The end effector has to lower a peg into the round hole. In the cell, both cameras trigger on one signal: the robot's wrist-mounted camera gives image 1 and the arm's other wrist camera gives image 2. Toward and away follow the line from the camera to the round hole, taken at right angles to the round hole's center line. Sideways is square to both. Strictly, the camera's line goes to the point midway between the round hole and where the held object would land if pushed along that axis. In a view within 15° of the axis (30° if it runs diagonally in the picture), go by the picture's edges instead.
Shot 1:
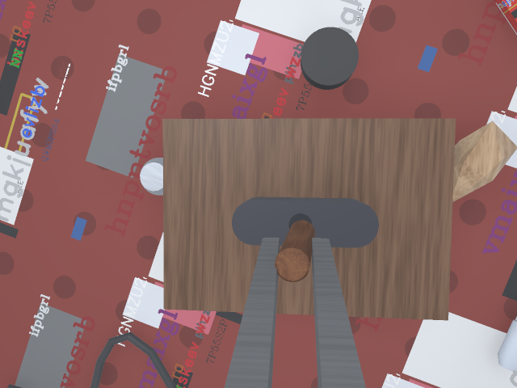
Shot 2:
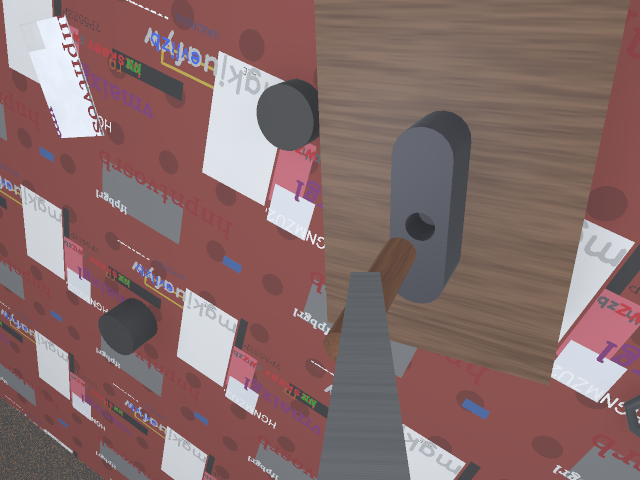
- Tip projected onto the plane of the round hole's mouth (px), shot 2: (421, 225)
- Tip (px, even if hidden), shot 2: (400, 250)

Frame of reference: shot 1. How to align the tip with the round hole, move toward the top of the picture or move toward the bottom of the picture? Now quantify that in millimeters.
Up, 0.4 mm
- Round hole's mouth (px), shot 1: (300, 225)
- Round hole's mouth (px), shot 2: (419, 226)

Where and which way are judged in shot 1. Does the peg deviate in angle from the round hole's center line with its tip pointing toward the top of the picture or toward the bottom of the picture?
Up
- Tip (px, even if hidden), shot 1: (302, 232)
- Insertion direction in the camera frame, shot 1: [0.09, -0.06, 0.99]
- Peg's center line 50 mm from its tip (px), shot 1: (293, 261)
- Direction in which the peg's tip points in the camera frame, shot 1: [0.16, -0.11, 0.98]

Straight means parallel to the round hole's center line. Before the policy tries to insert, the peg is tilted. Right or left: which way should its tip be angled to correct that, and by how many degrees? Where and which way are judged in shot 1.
Left, 4.4 degrees
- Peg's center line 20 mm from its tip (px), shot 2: (382, 281)
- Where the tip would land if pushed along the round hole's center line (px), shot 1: (301, 225)
